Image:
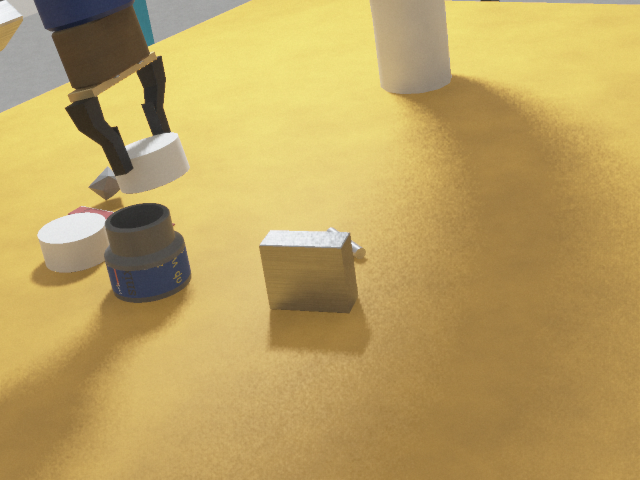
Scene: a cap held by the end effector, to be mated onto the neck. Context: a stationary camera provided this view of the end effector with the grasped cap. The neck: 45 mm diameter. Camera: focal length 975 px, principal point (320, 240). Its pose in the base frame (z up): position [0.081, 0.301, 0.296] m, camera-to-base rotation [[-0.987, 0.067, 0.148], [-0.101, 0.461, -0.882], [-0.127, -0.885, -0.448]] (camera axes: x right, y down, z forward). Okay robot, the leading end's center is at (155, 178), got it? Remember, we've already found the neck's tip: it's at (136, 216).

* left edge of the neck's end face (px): (105, 223)
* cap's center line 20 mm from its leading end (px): (145, 152)
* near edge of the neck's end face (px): (139, 229)
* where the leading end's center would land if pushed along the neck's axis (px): (159, 195)
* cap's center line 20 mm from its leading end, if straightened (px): (149, 152)
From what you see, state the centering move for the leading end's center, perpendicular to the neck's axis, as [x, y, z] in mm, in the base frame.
[7.3, 33.4, 0.0]
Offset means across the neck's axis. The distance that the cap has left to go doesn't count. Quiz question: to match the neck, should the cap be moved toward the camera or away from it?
Toward it
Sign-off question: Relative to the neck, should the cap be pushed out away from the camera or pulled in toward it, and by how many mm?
In toward the camera, 28.9 mm
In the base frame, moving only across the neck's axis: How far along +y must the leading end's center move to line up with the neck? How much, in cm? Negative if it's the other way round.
3.34
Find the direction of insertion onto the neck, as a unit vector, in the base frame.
[0.00, 0.00, -1.00]
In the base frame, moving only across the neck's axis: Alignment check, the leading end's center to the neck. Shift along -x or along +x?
+x
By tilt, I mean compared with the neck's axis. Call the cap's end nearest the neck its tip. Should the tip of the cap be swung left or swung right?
It should be swung left.
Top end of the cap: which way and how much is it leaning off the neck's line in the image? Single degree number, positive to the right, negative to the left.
-8°
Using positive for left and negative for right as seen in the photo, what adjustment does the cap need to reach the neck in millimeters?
+18.3 mm
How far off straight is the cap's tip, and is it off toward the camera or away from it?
7°, toward the camera
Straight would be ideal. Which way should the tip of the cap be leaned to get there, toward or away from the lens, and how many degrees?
Away from the lens, 7°
